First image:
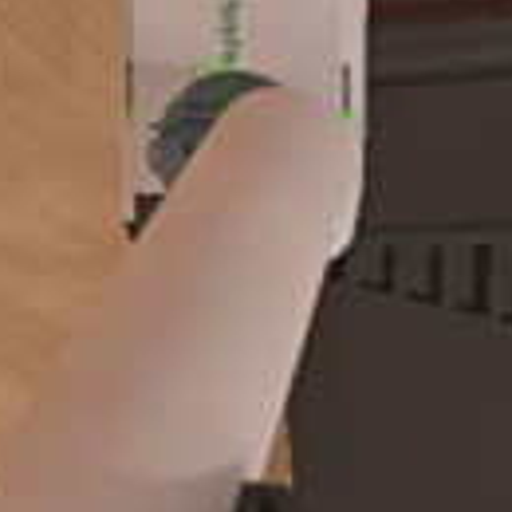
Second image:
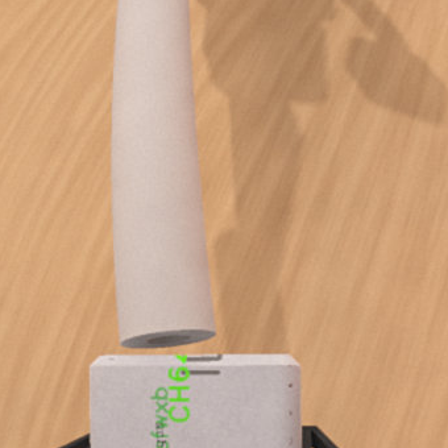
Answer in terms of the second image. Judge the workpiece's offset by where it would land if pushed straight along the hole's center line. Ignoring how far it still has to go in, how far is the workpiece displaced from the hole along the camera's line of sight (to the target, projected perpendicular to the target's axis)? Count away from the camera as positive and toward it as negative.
-7 mm
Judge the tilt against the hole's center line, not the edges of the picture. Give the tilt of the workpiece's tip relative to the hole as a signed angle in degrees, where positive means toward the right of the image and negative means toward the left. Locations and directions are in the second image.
+7°
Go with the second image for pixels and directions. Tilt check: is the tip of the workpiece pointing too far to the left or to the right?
right
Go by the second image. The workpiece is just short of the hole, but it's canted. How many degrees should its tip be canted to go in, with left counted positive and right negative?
+7°
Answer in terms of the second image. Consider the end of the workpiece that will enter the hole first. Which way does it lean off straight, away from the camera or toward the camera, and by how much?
Toward the camera, 5°
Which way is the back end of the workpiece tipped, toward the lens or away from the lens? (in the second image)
Away from the lens
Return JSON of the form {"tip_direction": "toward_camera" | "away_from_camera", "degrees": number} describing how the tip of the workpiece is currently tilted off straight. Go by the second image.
{"tip_direction": "toward_camera", "degrees": 5}
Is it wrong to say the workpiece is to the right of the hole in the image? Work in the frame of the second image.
Yes
